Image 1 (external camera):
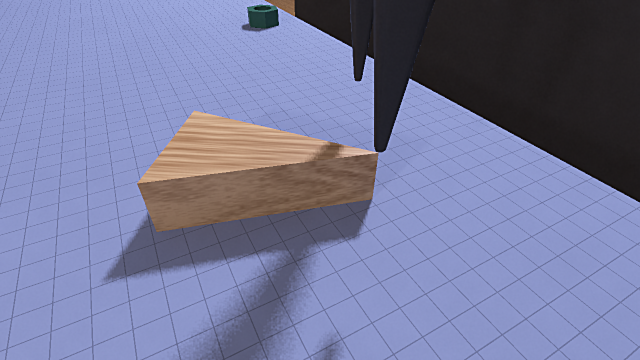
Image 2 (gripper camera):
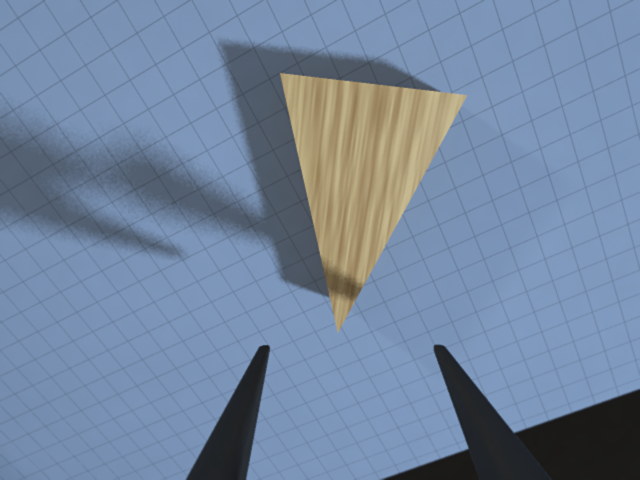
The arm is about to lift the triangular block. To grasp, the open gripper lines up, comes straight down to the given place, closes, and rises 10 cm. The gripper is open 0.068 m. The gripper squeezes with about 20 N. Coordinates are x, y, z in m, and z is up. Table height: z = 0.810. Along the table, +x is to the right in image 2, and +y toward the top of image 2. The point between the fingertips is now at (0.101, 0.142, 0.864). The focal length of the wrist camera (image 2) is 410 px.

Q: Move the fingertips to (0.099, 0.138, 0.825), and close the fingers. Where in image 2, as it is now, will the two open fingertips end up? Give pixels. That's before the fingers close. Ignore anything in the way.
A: (276, 308) and (410, 307)

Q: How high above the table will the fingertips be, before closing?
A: 0.015 m

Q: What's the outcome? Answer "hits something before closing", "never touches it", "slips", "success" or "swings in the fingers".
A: success

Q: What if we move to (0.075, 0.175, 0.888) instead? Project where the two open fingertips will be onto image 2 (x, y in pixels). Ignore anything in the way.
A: (179, 306) and (381, 305)

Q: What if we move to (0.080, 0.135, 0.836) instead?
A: (235, 325) and (374, 325)

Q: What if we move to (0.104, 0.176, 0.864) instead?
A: (272, 275) and (448, 274)

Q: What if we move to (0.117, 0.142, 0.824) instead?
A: (310, 300) and (444, 300)

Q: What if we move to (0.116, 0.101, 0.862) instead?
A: (307, 421) and (456, 421)

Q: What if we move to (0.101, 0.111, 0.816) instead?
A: (283, 343) and (406, 343)

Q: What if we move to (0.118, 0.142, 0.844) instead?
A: (311, 322) and (458, 322)
